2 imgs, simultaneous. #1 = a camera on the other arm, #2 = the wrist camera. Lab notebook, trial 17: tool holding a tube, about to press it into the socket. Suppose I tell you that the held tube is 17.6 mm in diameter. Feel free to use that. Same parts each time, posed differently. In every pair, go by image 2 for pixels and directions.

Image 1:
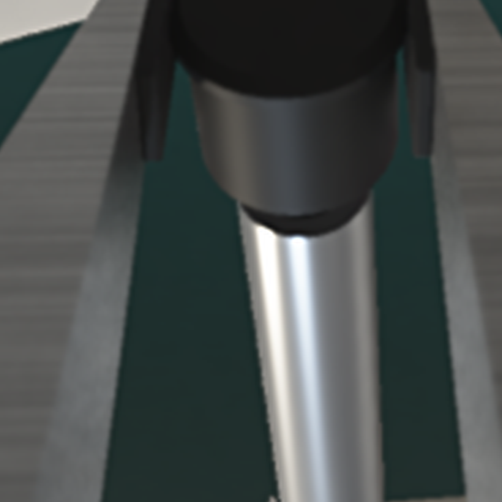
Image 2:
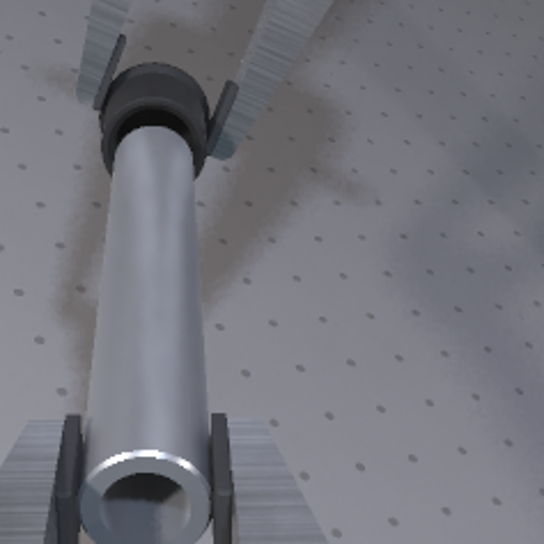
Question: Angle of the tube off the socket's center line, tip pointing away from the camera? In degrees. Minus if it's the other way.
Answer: 0
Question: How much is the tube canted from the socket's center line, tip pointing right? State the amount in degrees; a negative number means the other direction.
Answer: 0
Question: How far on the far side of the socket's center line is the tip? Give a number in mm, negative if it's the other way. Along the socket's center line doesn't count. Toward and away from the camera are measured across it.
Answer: 0.0
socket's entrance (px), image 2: [154, 149]
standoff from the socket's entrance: 9.4 mm

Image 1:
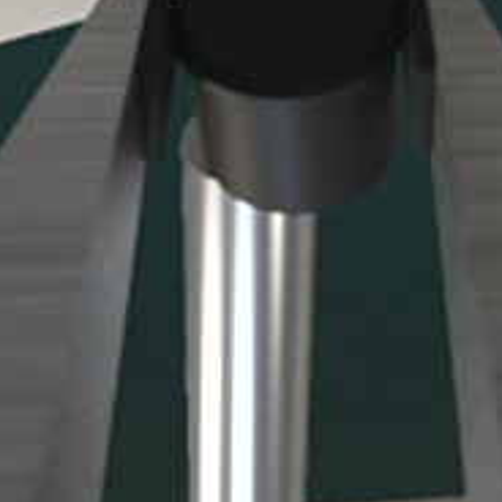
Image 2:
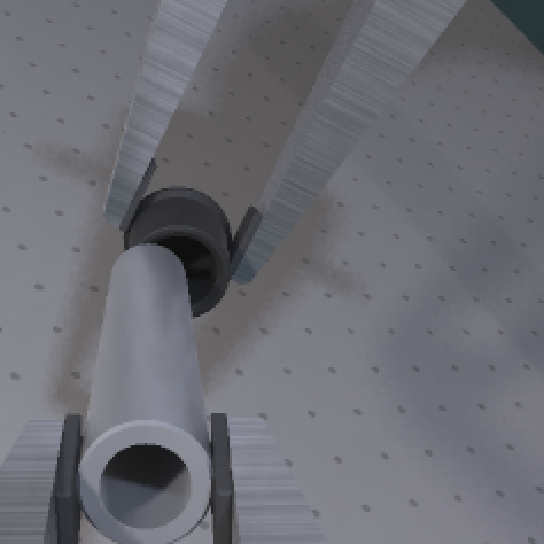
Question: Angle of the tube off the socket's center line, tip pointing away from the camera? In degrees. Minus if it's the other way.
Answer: +12
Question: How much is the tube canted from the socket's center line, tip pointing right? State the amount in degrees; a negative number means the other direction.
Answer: -1
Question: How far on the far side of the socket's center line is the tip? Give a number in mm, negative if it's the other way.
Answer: -0.2
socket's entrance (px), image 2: [178, 274]
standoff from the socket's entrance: 4.3 mm
